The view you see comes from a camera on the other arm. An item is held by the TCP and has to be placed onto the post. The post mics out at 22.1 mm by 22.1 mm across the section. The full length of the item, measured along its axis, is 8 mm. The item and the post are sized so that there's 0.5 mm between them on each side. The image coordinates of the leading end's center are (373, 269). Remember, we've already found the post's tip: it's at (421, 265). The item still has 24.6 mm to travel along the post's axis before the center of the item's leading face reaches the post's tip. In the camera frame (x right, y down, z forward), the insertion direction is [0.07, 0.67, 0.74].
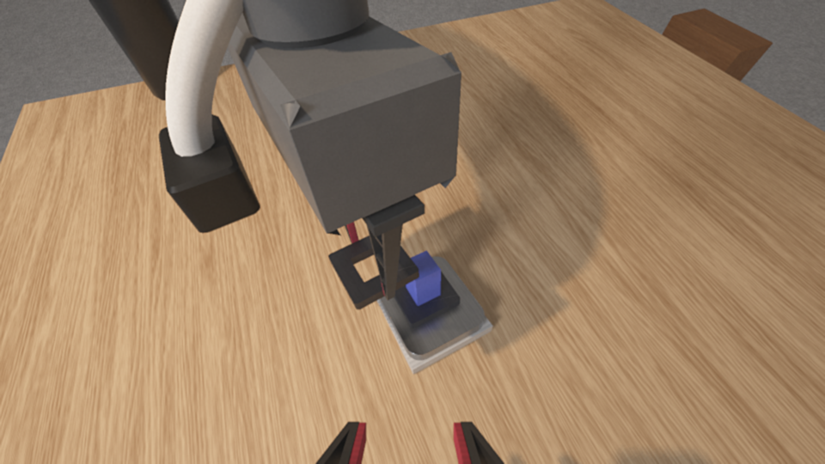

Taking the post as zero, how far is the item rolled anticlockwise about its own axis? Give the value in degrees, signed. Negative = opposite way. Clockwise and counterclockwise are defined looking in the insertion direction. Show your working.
Across its leading end, its midline runs from (342, 285) to (403, 254)
Matched to the post, that would run from (342, 283) to (404, 255)
So it's rolled about 3° anticlockwise
Answer: 3
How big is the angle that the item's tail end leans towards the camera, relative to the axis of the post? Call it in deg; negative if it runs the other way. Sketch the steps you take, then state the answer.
If it were straight, the item would be seen about 37° from end-on
It's seen about 37° from end-on
Its tail end leans 37 - 37 = 0°
Answer: 0
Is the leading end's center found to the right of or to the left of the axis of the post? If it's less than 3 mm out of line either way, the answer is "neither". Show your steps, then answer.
Leading end at (373, 269), post at (421, 265)
Gap along the axis ≈ 24.6 mm
Pushed straight on, it lands at (378, 288)
Its miss has a component of 45.7 px to the left
Scale that way ≈ 1.3 px/mm
Offset = 45.7 / 1.3 = 35.2 mm
Answer: left
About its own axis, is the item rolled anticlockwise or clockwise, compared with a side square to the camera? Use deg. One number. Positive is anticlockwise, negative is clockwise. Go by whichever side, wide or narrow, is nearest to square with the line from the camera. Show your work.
Across its leading end, its midline runs from (342, 285) to (403, 254)
Square to the camera, that would run from (340, 278) to (406, 260)
So it's rolled about 15° anticlockwise
Answer: 15
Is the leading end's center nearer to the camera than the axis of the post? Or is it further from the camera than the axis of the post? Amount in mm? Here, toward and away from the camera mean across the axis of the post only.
nearer, 15.0 mm
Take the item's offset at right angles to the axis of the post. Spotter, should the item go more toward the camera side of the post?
No
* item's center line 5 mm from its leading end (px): (372, 264)
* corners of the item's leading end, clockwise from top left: (330, 261), (387, 233), (420, 277), (357, 311)
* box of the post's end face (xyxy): [402, 250, 440, 281]
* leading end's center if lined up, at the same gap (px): (420, 245)
